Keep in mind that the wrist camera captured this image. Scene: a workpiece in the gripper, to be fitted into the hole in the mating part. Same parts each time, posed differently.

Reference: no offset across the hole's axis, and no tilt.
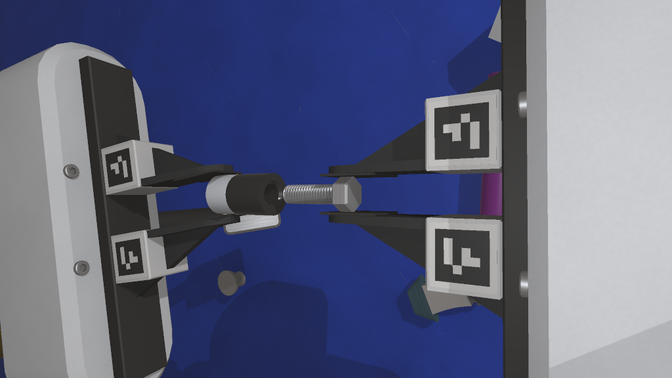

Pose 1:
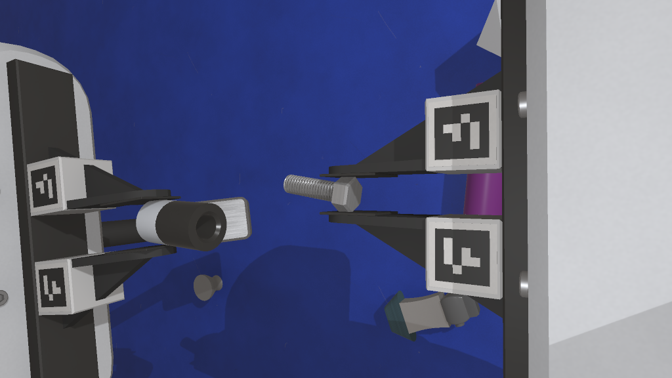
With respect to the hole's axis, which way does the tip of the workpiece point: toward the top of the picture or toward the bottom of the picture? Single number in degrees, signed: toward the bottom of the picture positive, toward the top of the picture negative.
-7
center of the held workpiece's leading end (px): (289, 183)
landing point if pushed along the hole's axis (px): (260, 182)
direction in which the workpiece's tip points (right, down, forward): [-0.84, -0.15, 0.52]
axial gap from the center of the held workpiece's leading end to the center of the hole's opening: 11.8 mm

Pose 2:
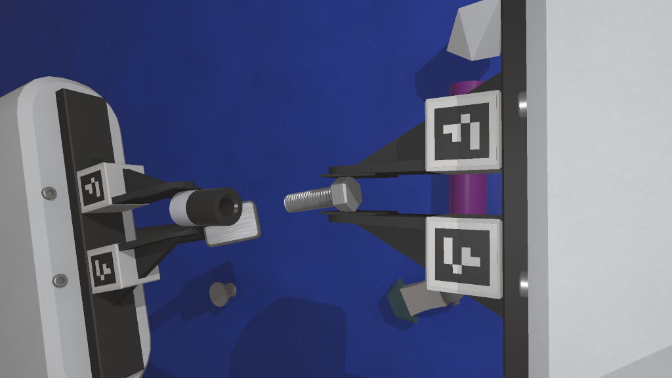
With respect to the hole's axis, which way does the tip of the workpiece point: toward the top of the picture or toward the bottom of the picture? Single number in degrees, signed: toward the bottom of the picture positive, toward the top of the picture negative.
+5
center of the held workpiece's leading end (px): (289, 203)
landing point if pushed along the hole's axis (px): (225, 206)
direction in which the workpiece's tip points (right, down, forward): [-0.83, 0.15, 0.54]
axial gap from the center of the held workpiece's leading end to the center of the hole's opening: 29.0 mm

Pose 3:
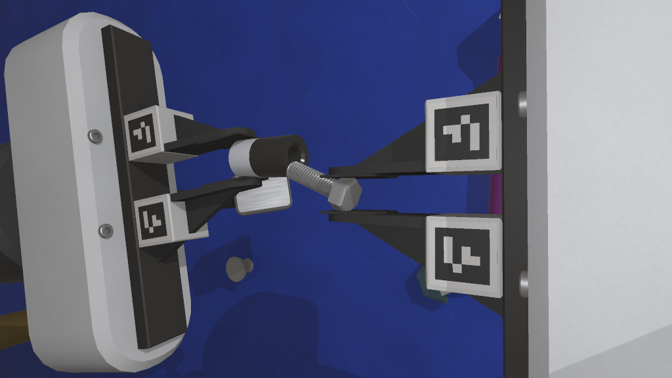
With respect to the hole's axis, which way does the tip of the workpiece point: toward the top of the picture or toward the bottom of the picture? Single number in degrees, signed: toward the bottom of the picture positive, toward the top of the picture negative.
-21
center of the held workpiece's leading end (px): (292, 169)
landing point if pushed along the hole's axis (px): (287, 170)
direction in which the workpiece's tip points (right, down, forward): [-0.76, -0.36, 0.54]
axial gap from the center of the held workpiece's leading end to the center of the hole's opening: 2.0 mm

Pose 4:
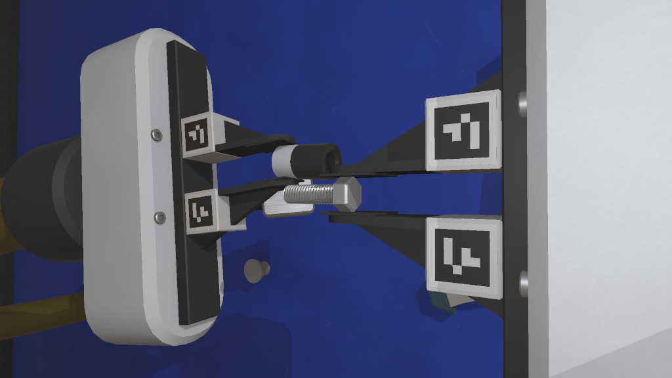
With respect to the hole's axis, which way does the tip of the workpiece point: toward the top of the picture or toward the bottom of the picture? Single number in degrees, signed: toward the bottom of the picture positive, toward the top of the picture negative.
+2
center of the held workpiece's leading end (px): (288, 194)
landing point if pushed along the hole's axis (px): (282, 194)
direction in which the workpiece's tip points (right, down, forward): [-0.85, 0.01, 0.53]
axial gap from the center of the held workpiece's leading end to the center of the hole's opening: 2.4 mm

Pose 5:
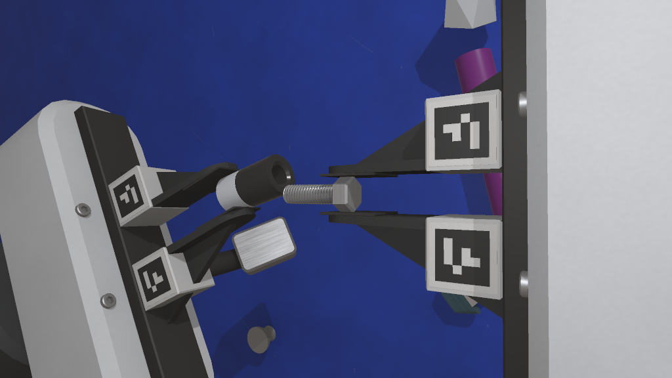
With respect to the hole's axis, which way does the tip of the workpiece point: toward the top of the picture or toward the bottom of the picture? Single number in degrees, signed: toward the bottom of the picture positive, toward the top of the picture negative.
-16
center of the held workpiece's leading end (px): (288, 194)
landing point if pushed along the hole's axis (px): (280, 197)
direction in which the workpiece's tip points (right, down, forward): [-0.85, 0.01, 0.53]
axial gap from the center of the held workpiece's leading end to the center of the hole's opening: 3.3 mm

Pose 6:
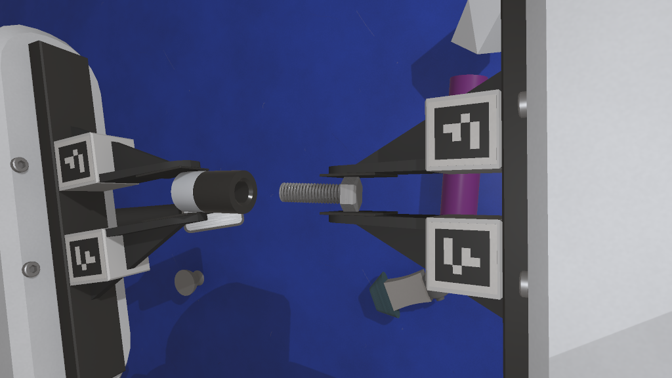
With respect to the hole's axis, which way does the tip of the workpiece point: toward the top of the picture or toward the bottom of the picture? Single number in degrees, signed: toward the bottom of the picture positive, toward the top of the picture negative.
-1
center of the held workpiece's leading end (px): (282, 192)
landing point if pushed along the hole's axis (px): (247, 191)
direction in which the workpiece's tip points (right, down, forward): [-0.96, -0.02, 0.28]
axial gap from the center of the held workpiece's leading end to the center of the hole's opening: 13.3 mm

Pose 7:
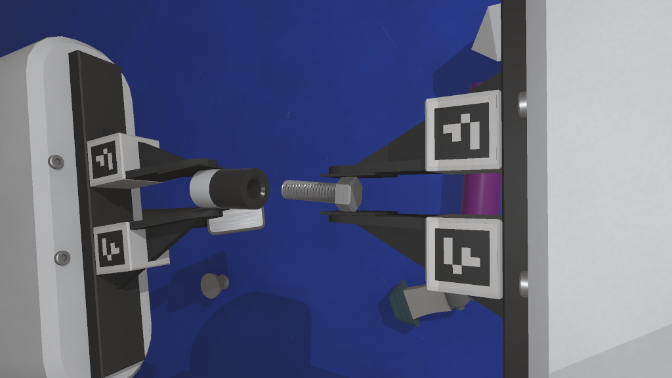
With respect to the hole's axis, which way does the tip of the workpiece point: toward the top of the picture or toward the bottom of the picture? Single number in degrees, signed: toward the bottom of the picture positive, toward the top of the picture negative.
-4
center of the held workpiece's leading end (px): (286, 189)
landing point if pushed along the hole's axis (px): (253, 189)
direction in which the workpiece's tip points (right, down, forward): [-0.90, -0.06, 0.44]
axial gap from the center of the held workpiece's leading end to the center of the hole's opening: 13.3 mm
